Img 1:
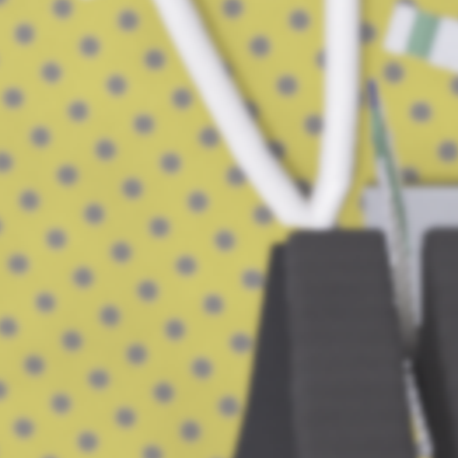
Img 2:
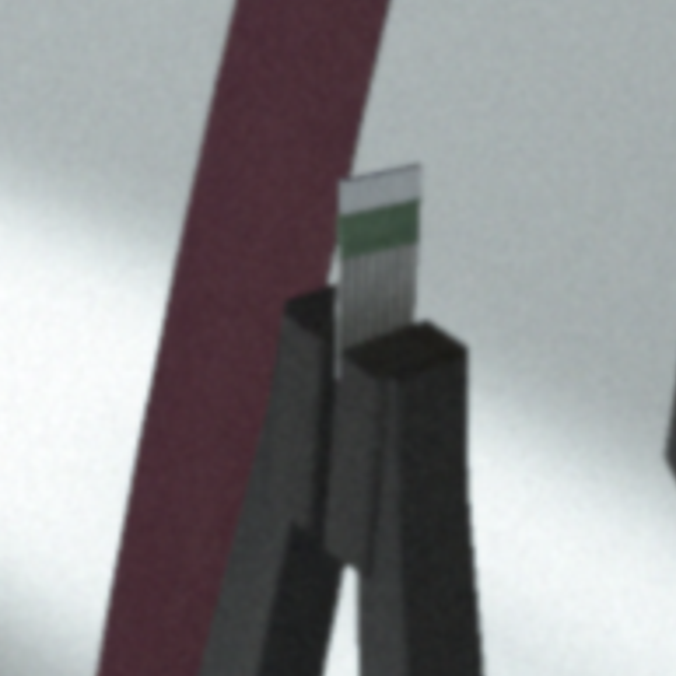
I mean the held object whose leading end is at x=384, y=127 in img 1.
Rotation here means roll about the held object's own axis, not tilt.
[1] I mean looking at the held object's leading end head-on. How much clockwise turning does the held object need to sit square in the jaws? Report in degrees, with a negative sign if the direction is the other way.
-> -12.8
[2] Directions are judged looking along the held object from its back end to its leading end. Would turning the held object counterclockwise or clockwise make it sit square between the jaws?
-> clockwise
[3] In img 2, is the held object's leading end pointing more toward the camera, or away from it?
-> toward
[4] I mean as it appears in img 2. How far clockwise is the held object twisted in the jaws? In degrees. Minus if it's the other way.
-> 12.8
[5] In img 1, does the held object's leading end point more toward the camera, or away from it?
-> away
